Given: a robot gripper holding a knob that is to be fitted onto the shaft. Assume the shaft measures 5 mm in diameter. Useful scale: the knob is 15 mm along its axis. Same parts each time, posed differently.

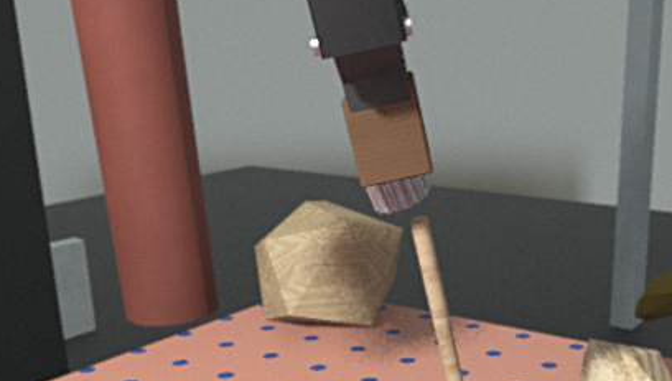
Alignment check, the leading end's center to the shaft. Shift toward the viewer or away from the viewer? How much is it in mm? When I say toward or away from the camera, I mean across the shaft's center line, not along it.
0 mm
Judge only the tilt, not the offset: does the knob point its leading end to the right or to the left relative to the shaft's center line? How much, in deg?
Right, 9°

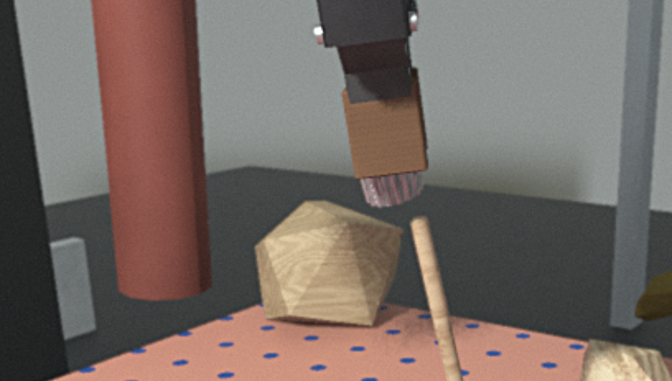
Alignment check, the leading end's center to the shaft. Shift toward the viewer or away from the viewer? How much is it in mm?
Toward, 1 mm
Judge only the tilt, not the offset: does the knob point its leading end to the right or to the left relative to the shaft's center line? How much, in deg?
Right, 2°

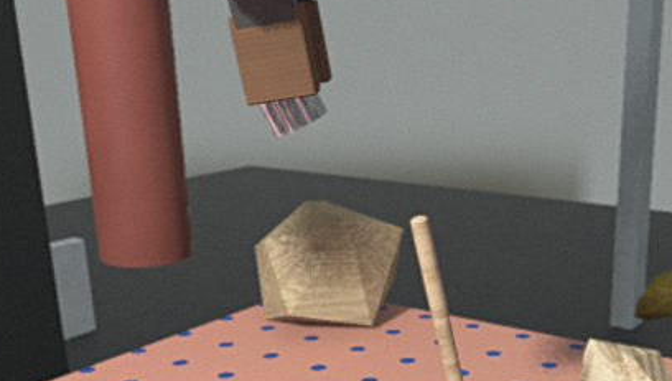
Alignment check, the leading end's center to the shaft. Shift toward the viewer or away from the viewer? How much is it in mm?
Toward, 15 mm
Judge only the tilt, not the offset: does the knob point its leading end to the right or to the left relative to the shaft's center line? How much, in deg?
Right, 13°
